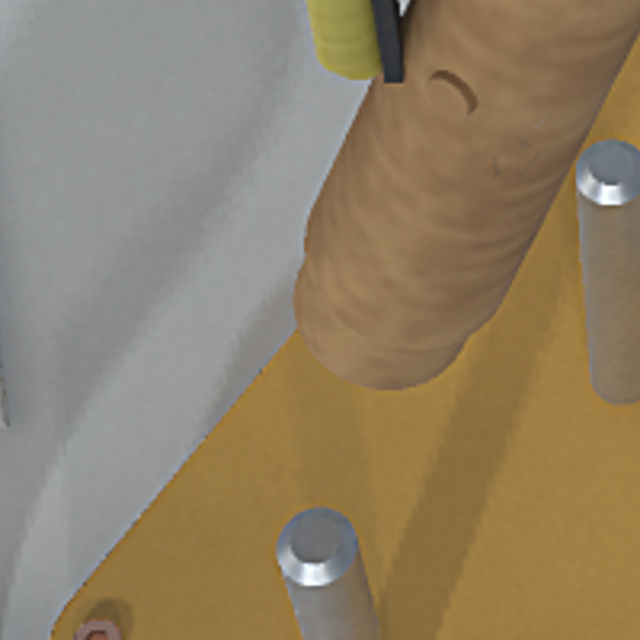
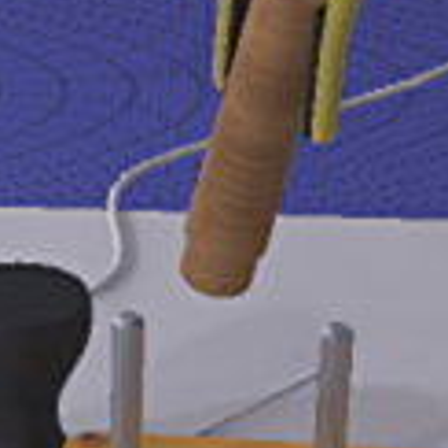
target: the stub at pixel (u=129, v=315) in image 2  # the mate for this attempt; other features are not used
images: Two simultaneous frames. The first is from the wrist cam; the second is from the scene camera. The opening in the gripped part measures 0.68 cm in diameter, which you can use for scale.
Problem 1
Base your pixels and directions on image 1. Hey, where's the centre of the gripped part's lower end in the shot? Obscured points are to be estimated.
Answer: x=381, y=307
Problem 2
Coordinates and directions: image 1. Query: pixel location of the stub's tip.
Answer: x=315, y=540
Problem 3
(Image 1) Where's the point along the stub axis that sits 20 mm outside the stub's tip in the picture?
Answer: x=286, y=439
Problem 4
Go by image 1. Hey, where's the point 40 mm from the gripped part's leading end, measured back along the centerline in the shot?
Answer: x=500, y=63
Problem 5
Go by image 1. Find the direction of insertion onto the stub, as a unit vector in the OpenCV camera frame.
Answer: [0.00, 0.62, 0.79]
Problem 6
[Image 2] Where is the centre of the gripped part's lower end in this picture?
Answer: x=215, y=273
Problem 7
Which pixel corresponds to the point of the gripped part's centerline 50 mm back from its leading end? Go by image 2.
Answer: x=271, y=78
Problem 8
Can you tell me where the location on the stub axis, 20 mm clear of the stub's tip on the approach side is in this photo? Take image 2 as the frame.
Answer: x=131, y=225
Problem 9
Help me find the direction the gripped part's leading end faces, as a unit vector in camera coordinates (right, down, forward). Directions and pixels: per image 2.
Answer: [-0.13, 0.72, 0.68]
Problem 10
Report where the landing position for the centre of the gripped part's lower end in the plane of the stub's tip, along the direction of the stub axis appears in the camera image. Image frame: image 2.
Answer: x=214, y=307
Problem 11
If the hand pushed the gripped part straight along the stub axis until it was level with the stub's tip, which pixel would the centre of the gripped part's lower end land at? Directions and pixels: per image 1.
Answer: x=389, y=346
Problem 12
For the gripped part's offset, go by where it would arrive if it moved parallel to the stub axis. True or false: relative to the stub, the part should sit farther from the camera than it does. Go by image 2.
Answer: False
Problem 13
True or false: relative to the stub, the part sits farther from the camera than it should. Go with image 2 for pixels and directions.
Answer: True
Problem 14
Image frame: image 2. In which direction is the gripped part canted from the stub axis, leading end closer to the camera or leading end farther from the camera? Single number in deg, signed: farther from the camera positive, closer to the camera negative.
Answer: 14
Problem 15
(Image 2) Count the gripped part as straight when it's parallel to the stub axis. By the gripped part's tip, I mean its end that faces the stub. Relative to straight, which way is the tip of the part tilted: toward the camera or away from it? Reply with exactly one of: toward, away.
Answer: away
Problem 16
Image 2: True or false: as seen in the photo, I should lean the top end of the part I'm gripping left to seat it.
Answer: True
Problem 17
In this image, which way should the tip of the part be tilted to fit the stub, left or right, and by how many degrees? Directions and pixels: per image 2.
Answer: Right, 10 degrees
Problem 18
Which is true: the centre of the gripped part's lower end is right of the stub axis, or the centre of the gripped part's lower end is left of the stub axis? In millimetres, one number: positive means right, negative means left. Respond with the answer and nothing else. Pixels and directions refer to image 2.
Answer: 16.9
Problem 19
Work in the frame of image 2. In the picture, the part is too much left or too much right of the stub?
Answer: Too much right
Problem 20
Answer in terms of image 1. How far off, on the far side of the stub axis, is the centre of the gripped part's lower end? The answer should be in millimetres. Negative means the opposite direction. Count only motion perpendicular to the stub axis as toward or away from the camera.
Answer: 14.8
